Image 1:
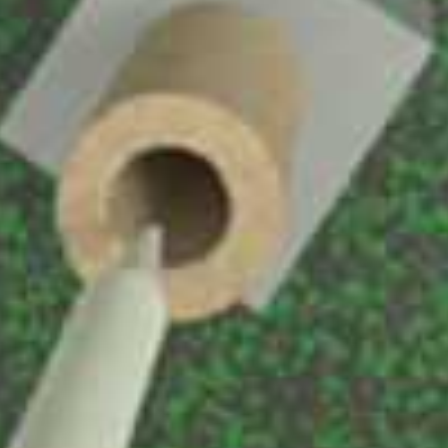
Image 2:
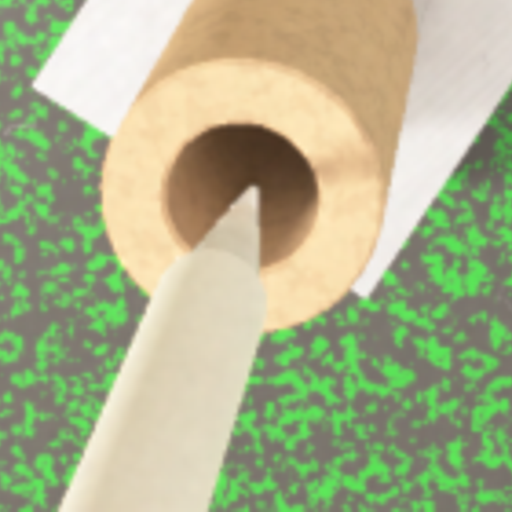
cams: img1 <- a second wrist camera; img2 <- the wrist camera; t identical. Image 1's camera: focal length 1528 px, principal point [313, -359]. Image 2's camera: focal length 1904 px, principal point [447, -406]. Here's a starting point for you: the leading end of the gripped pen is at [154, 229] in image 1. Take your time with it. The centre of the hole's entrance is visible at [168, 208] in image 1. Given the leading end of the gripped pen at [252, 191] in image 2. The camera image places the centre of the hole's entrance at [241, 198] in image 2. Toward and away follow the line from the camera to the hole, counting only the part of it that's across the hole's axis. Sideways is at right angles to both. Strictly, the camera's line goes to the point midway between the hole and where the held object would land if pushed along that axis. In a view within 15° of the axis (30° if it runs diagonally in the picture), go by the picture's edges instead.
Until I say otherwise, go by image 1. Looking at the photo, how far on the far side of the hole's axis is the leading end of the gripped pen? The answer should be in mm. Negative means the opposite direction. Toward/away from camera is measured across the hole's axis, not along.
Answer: 1.6

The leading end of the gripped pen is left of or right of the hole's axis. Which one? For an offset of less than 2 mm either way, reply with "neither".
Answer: neither

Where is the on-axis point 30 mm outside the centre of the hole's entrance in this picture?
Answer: [109, 362]

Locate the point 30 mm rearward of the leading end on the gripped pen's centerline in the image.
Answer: [90, 391]

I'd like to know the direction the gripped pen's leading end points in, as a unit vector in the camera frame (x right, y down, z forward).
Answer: [0.05, -0.01, 1.00]

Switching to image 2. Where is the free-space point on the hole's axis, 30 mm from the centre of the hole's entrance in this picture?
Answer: [160, 414]

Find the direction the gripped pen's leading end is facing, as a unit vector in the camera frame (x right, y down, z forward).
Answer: [0.05, -0.11, 0.99]

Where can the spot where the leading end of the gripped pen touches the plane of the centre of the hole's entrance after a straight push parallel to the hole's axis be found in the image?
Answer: [256, 182]

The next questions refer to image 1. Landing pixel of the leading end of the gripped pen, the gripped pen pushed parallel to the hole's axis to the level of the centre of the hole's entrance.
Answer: [156, 222]
